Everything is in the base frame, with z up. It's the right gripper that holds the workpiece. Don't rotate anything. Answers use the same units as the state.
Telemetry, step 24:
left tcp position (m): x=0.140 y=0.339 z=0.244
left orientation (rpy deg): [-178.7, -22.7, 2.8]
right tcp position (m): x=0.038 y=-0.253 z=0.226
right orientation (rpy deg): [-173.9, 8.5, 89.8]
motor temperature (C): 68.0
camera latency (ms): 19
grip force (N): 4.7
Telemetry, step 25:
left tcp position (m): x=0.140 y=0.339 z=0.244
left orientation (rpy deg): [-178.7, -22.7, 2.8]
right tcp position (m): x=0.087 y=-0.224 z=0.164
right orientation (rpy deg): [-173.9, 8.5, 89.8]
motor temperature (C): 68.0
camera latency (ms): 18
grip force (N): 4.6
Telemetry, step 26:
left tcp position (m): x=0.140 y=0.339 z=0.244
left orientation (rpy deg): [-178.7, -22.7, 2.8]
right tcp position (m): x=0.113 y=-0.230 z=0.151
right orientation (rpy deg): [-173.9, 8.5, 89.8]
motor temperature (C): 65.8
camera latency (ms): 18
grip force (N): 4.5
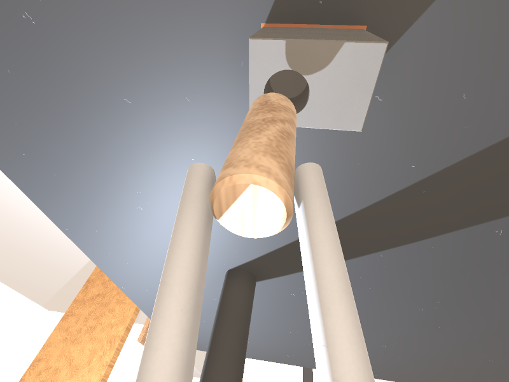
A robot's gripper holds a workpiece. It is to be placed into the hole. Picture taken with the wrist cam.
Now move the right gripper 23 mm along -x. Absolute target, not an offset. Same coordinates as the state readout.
x=0.090 y=-0.230 z=0.151
